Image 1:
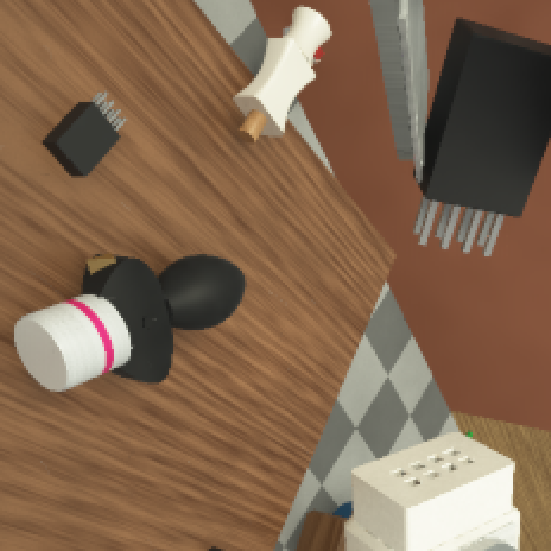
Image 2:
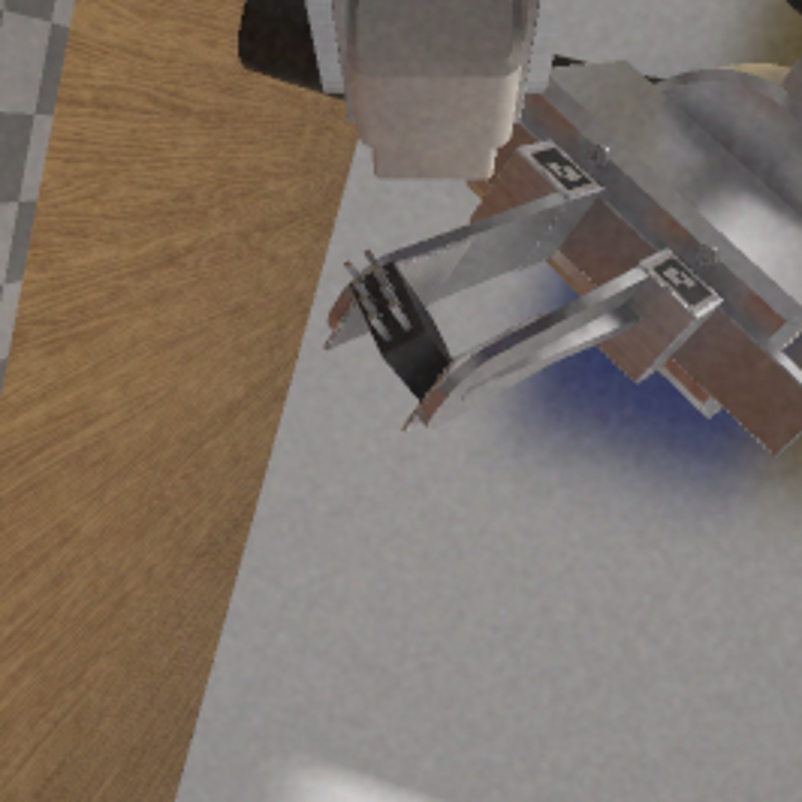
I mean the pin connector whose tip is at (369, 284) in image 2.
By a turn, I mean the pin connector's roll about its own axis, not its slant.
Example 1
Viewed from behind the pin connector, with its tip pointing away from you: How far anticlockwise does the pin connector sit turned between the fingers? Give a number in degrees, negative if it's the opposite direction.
18
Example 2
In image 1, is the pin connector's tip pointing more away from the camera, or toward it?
away
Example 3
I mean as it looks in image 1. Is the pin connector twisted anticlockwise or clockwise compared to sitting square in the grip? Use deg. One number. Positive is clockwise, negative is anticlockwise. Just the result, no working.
-18
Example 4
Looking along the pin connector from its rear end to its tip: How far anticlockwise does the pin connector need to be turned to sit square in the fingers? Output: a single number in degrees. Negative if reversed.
-18
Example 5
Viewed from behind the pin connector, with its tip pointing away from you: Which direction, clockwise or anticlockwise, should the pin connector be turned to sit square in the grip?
clockwise
